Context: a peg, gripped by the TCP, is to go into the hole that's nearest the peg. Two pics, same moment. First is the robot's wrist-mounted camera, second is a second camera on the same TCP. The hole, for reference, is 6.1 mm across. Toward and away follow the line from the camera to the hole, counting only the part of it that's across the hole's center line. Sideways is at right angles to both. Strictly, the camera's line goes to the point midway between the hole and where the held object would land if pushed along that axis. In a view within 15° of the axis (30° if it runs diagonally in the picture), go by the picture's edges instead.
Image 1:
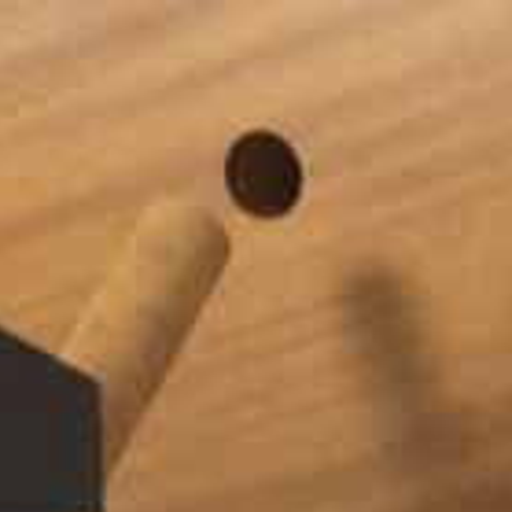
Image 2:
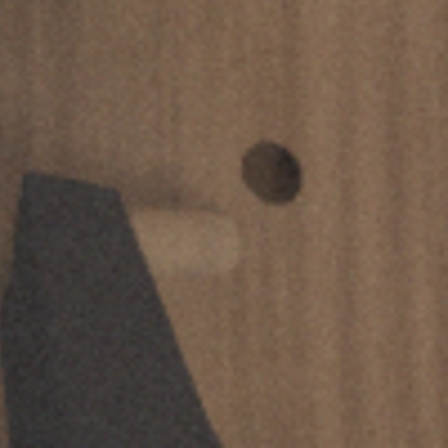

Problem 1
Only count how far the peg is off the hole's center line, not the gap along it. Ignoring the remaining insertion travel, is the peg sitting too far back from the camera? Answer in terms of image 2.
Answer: Yes.
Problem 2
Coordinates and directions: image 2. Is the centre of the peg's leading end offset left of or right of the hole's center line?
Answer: left
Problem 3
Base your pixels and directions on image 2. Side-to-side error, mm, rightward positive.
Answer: -1.8 mm
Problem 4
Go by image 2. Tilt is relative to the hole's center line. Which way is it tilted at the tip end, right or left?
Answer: right
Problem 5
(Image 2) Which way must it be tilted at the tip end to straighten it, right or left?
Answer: left
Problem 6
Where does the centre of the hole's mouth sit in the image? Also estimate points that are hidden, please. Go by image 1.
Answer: [263, 175]
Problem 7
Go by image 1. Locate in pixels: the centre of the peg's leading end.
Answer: [192, 228]
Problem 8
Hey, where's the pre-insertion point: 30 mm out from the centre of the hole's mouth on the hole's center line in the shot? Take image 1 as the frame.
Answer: [35, 213]
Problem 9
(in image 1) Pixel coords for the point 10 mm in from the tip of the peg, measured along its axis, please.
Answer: [132, 331]
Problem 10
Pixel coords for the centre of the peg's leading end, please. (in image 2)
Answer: [219, 239]
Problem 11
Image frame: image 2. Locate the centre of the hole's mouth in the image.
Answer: [271, 173]
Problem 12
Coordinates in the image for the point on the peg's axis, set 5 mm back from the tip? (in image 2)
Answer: [184, 240]
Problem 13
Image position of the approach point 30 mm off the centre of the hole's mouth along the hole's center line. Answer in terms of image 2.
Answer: [224, 286]
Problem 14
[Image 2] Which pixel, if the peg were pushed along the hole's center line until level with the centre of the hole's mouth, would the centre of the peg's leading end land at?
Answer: [244, 184]
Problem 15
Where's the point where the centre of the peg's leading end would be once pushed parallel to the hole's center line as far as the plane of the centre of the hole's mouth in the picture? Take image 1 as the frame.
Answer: [295, 207]
